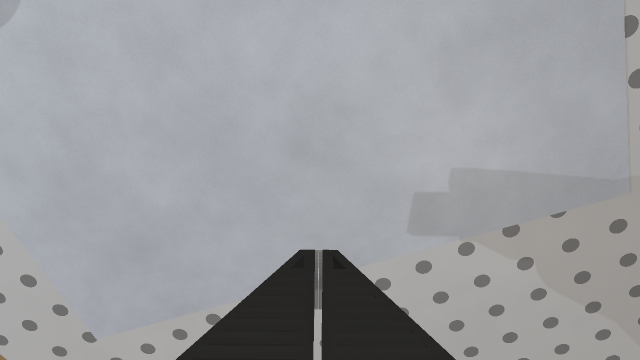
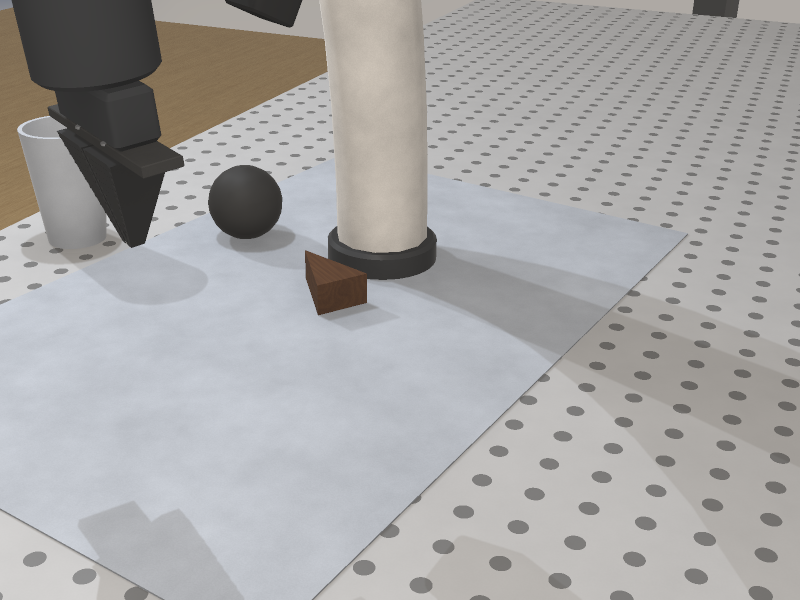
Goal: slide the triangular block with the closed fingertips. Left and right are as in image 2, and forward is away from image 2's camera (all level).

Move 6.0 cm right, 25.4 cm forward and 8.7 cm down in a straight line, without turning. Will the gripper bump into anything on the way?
No
